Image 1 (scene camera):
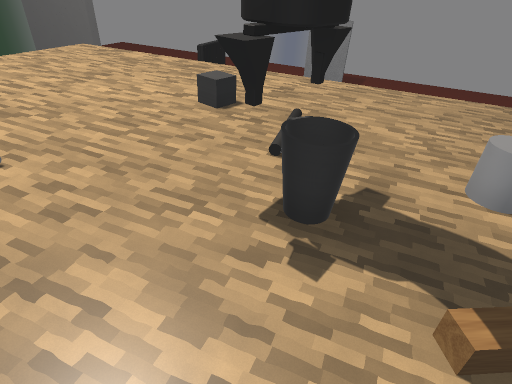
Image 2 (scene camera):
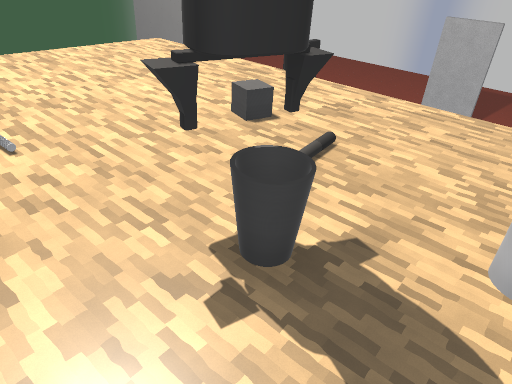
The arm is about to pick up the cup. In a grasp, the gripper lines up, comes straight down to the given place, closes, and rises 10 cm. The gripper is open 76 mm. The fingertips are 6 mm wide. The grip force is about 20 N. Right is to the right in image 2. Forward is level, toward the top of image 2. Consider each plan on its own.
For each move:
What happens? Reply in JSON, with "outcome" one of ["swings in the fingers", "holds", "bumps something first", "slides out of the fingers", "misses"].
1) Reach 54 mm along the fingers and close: {"outcome": "slides out of the fingers"}
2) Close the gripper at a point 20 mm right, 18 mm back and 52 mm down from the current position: {"outcome": "holds"}
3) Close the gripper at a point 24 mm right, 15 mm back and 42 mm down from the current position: {"outcome": "holds"}
